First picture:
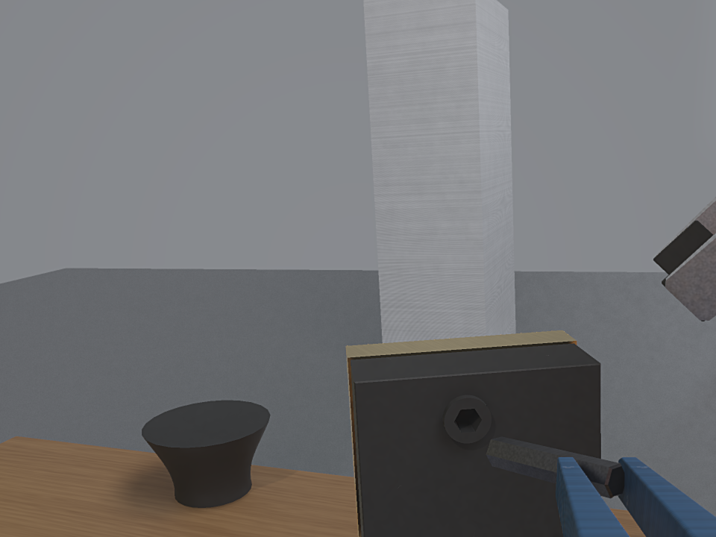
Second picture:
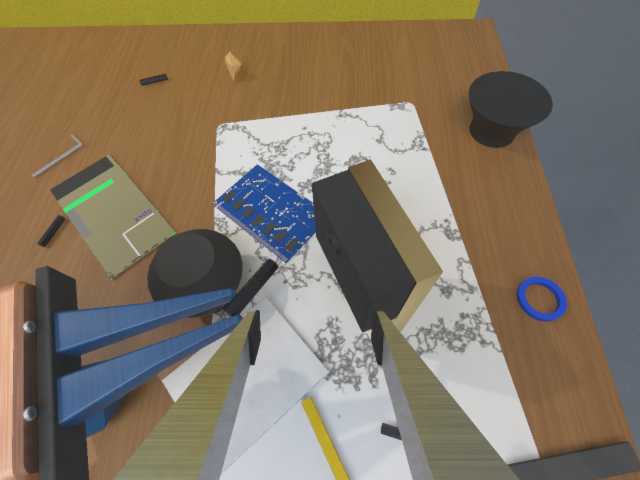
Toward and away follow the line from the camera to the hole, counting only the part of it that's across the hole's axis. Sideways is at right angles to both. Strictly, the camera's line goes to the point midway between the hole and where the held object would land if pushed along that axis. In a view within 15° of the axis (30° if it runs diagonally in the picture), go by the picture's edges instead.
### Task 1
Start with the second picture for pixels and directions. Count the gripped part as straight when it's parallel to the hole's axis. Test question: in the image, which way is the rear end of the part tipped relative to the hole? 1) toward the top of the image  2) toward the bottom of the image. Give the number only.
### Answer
2
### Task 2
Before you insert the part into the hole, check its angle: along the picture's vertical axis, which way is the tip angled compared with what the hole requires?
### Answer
Up
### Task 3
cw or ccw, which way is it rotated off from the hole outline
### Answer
cw
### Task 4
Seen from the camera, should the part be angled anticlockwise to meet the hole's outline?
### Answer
Yes
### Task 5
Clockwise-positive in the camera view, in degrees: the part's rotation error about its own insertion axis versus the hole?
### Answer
3°
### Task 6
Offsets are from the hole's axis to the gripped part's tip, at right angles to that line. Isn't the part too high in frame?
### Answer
Yes
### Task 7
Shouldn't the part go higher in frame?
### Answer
No
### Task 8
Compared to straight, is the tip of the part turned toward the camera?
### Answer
No
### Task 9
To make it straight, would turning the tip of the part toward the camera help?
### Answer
Yes
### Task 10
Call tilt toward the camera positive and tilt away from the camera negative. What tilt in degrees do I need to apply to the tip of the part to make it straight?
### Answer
+22°
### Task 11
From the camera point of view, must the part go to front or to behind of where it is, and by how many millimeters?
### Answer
To behind, 4 mm
